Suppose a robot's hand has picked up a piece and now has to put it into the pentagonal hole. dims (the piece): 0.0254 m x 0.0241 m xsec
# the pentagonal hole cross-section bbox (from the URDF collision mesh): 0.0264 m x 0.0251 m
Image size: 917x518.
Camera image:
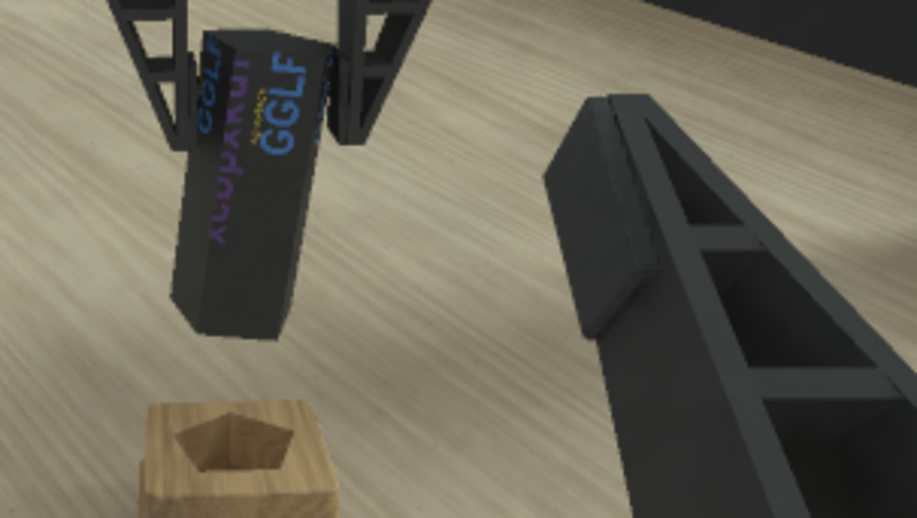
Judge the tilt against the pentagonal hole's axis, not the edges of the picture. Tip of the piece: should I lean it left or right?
Right.
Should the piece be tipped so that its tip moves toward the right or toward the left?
Its tip should move toward the right.
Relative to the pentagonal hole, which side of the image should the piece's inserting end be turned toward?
Right
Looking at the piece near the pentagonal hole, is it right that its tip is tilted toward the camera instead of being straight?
No
